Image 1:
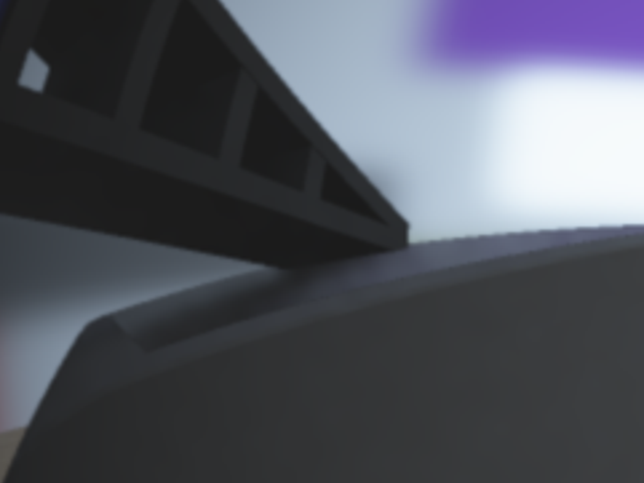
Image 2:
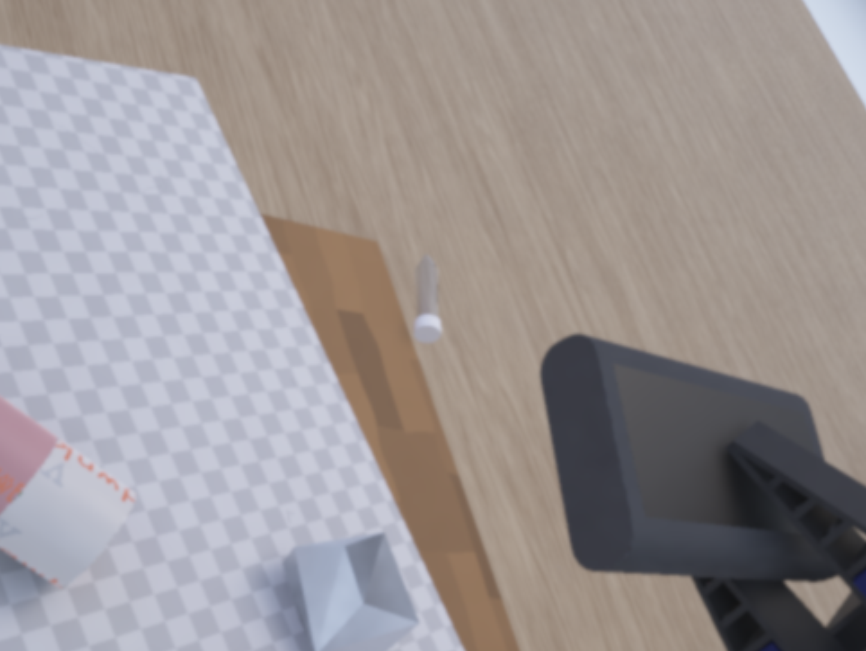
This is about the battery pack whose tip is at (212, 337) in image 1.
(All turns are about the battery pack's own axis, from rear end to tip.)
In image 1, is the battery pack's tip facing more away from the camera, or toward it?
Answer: Away

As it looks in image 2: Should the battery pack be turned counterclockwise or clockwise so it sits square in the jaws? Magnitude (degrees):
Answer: Counterclockwise, 17°
